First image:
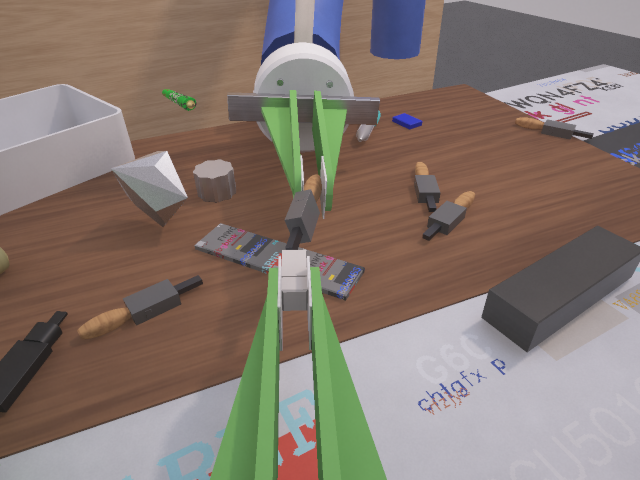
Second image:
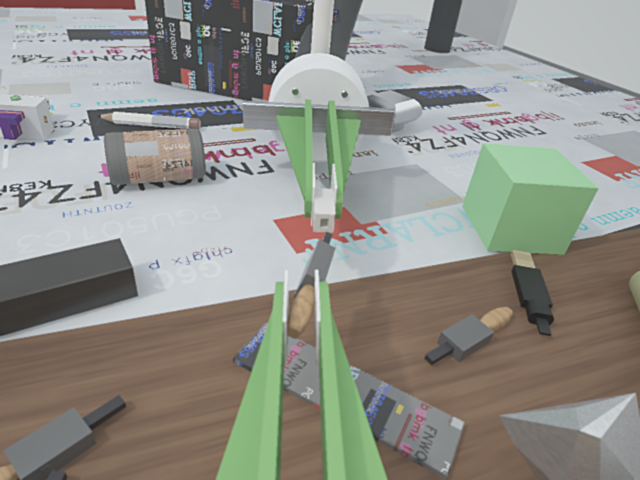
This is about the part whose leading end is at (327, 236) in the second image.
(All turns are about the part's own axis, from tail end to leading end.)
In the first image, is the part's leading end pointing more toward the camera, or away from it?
Toward
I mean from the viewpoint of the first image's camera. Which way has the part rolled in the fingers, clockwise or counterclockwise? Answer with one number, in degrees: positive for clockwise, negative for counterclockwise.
-21.7
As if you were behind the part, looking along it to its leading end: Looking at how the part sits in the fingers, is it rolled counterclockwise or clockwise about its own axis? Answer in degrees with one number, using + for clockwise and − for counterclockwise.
21.7
